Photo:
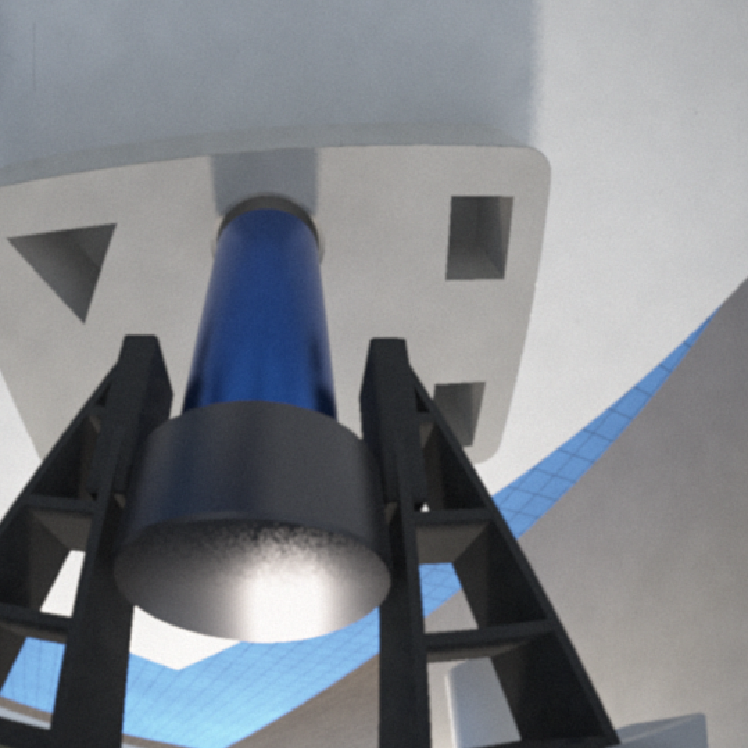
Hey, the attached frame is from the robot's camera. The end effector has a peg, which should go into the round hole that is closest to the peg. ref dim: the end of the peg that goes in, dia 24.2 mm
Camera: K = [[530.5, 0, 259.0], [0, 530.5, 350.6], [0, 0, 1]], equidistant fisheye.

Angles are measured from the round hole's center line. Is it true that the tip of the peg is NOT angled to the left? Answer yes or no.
no

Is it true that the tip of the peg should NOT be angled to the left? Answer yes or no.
yes

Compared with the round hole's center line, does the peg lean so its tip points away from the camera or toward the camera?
Toward

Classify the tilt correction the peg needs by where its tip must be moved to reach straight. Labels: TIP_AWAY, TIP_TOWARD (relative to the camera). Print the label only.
TIP_AWAY
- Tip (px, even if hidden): (267, 251)
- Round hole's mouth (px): (267, 246)
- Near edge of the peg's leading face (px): (271, 213)
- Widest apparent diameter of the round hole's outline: 104 px
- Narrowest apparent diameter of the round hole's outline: 94 px
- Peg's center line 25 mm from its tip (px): (264, 308)
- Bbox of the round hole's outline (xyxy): [215, 197, 319, 291]
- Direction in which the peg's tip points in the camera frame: [0.03, -0.61, 0.79]
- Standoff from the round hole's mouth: 4.0 mm
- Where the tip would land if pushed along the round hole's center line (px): (268, 245)
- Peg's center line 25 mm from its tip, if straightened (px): (261, 301)
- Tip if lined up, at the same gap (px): (266, 252)
